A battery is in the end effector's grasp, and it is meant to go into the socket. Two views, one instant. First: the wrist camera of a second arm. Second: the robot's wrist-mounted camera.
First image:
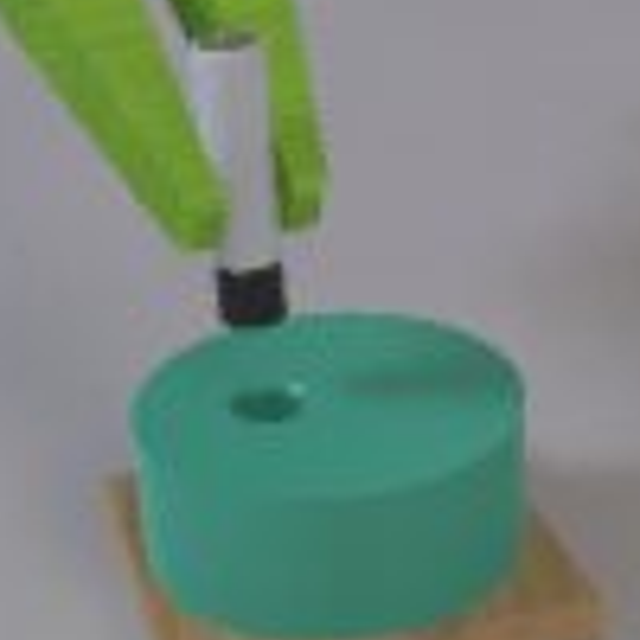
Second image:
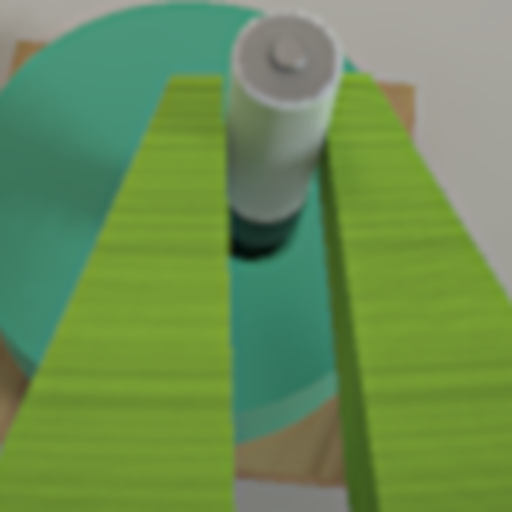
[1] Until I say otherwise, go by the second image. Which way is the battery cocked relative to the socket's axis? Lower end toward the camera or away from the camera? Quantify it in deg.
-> Away, 1°
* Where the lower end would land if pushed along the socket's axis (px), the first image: (260, 394)
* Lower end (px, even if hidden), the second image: (259, 207)

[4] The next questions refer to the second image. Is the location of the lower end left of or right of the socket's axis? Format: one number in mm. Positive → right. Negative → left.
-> +1.0

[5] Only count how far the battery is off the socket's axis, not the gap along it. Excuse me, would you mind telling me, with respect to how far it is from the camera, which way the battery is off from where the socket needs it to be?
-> Too near the camera
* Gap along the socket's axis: 13.4 mm
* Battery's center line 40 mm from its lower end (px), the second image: (284, 74)
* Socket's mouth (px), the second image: (249, 220)
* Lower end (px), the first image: (253, 316)
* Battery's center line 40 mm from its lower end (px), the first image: (229, 67)
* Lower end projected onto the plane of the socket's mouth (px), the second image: (255, 241)
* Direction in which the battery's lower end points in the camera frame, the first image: [0.01, 0.88, 0.47]
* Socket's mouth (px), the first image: (270, 401)

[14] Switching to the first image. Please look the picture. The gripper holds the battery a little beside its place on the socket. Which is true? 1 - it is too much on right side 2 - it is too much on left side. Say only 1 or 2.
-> 2
